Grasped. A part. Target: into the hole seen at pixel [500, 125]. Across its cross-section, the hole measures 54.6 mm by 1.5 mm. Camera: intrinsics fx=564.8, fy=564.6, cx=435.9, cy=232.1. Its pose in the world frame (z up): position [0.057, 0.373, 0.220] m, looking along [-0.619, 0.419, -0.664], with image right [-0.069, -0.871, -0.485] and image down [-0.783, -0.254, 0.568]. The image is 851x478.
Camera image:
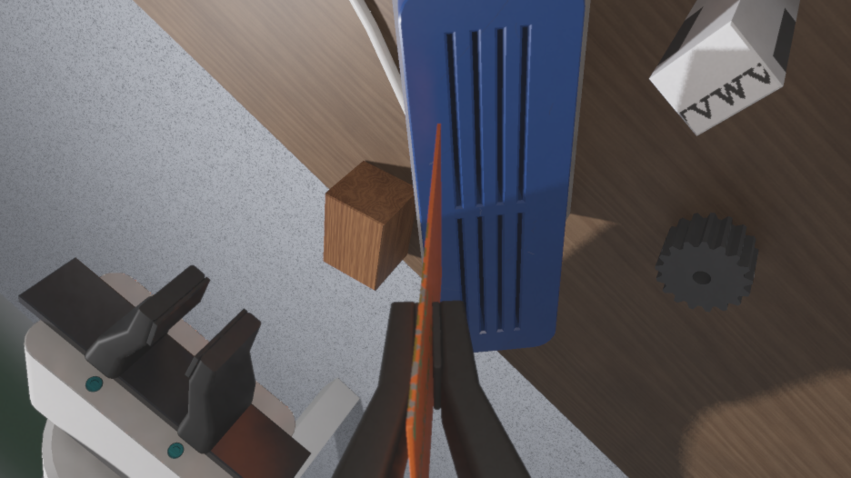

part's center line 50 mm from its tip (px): [429, 346]
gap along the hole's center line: 13.9 mm
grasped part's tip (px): [439, 207]

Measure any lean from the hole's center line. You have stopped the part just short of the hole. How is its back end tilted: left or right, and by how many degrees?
Left, 7°

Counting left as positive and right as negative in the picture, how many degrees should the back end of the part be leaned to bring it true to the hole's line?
-7°

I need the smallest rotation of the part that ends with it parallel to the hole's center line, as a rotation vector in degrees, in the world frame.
[7, 1, 1]

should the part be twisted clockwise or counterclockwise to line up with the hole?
counterclockwise

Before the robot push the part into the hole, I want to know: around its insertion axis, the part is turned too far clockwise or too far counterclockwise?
Too far clockwise
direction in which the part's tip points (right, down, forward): [0.05, -0.63, 0.77]
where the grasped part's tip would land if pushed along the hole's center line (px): [436, 181]

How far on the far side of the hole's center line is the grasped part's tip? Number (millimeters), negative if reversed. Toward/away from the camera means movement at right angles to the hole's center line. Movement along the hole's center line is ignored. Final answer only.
13.8

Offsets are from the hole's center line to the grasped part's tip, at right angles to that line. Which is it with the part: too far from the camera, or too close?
Too far from the camera, 13.8 mm.

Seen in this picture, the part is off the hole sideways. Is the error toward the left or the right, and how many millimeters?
Toward the left, 21.7 mm

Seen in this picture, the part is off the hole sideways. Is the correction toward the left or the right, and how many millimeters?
Toward the right, 21.7 mm
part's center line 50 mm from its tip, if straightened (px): [455, 342]

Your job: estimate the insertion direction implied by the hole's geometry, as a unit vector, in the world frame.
[0.00, 0.54, -0.84]
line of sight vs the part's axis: 37°
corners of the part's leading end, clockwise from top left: [437, 127], [440, 128], [441, 273], [438, 273]

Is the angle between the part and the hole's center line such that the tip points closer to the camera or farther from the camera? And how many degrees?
0°

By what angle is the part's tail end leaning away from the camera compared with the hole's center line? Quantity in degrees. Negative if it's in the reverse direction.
0
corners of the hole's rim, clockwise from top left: [497, 33], [503, 33], [502, 200], [497, 201]
